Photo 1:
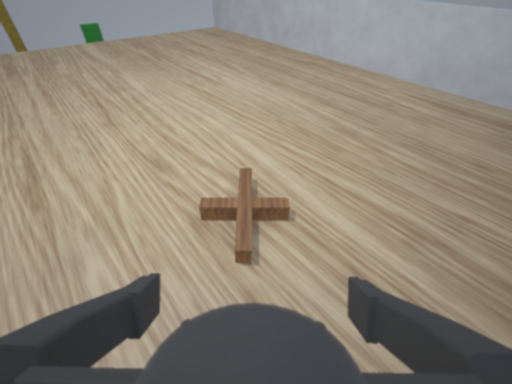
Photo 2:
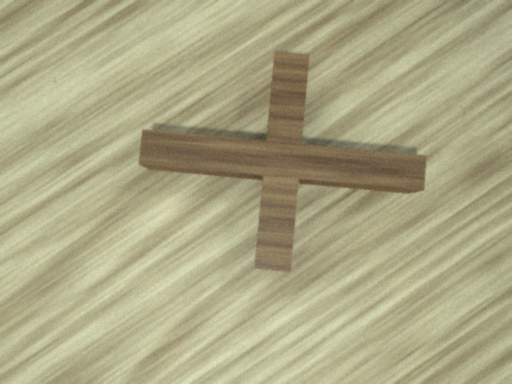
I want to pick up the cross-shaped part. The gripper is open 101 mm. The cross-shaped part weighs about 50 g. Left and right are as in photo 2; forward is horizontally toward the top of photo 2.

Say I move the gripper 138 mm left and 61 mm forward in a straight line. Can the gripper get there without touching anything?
Yes.
